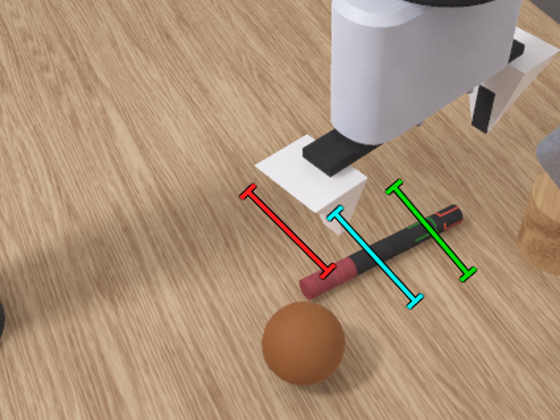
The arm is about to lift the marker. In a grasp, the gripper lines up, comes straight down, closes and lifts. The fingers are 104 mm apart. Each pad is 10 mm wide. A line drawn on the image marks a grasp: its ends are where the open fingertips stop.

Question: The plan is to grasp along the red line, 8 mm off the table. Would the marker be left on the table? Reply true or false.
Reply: true
